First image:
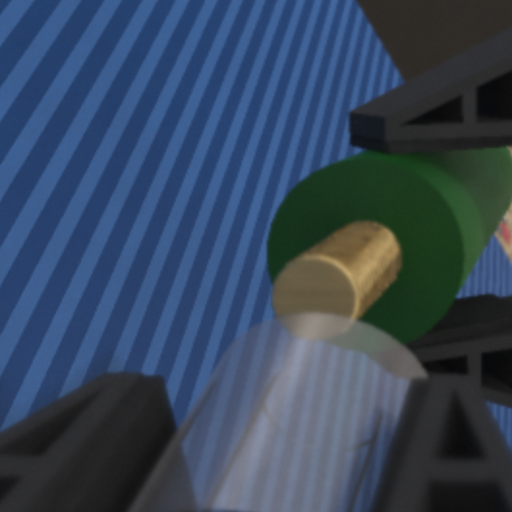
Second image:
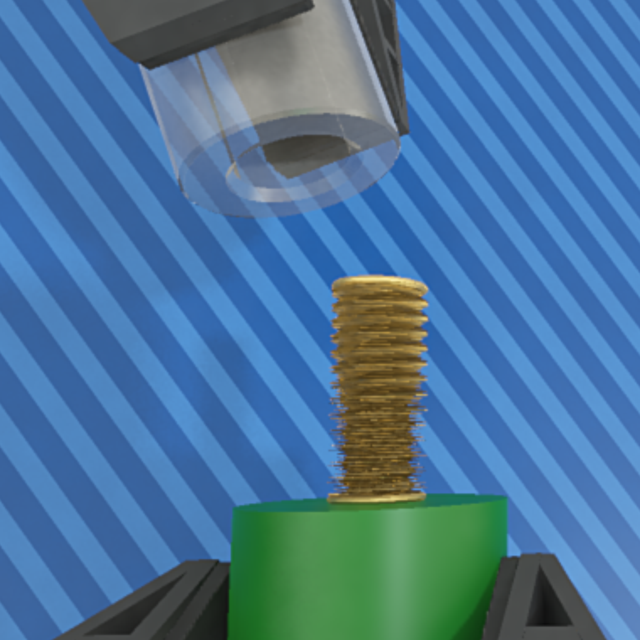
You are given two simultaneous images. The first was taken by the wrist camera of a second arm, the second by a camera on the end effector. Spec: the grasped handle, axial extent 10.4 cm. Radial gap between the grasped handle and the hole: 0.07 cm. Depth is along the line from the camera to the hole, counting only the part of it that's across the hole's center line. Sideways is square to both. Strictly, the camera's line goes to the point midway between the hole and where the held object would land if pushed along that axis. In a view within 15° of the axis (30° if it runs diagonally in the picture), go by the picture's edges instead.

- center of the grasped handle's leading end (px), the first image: [314, 299]
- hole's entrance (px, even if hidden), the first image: [327, 399]
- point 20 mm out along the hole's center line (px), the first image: [375, 283]
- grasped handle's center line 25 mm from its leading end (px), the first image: [370, 252]
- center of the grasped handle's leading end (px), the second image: [381, 284]
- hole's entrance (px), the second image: [297, 170]
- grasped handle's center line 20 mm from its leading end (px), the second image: [377, 475]
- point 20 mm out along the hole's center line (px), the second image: [361, 350]
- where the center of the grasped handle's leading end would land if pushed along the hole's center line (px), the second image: [342, 176]
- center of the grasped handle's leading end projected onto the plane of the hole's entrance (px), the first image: [275, 376]

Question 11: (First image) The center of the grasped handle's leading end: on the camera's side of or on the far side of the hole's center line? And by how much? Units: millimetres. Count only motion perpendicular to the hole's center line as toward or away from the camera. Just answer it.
0.4 mm to the camera's side

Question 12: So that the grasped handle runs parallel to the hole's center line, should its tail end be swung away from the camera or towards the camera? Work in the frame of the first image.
towards

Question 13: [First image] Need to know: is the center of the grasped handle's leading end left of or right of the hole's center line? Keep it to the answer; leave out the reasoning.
left

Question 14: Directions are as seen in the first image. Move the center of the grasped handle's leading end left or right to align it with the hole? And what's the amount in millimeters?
5.5 mm right

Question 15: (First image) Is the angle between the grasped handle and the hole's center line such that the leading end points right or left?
left
